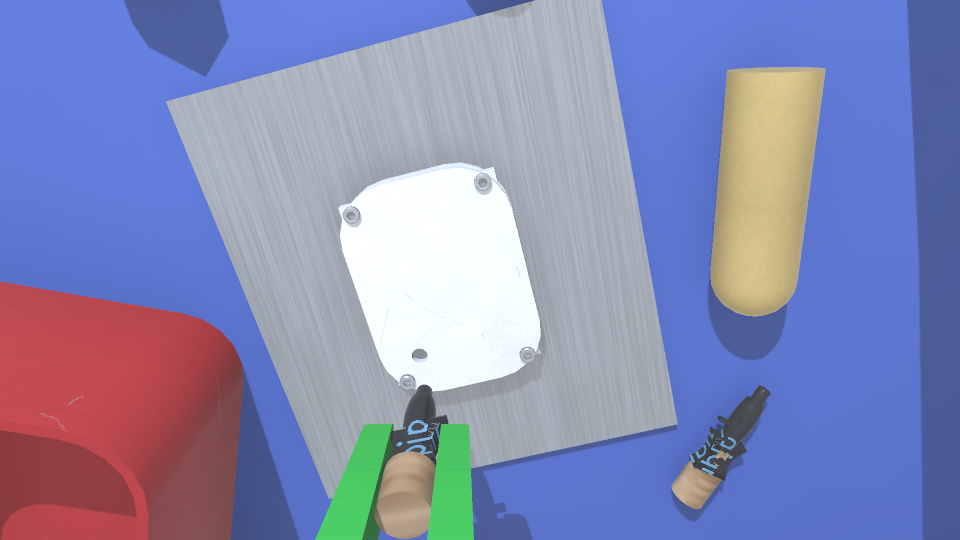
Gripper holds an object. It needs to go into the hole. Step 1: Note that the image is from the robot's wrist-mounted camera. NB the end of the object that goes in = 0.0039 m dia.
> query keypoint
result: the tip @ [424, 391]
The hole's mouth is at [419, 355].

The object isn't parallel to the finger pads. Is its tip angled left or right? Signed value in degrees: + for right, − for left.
0
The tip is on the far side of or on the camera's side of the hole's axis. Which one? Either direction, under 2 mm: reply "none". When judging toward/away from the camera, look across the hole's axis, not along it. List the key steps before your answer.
Tip at [424, 391], hole at [419, 355]
Gap along the axis ≈ 23.3 mm
Pushed straight in, it lands at [431, 347]
Its miss has a component of 10.6 px towards the camera
Scale that way ≈ 3.22 px/mm
Offset = 10.6 / 3.22 = 3.3 mm
So: camera's side
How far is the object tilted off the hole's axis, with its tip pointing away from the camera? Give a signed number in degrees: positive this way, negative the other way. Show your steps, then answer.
Tip at [424, 391]
30 mm back along its center line: [411, 470]
If it were straight, that would be at [411, 470]
The difference has a component of 0.0 px towards the camera
At about 4.21 px/mm, that's 0.0 / 4.21 = 0.0 mm
Its back end leans asin(0.0 / 30) = 0° that way
So: 0
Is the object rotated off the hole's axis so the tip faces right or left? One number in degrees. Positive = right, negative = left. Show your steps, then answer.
Tip at [424, 391]
30 mm back along its center line: [411, 470]
If it were straight, that would be at [411, 470]
The difference has a component of 0.0 px left
At about 5.06 px/mm, that's 0.0 / 5.06 = 0.0 mm
Its back end leans asin(0.0 / 30) = 0° that way
So: 0
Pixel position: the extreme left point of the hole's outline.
[411, 354]
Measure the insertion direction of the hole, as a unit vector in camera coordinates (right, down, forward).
[0.00, -0.33, 0.94]
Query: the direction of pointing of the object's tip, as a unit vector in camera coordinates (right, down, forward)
[0.00, -0.33, 0.94]
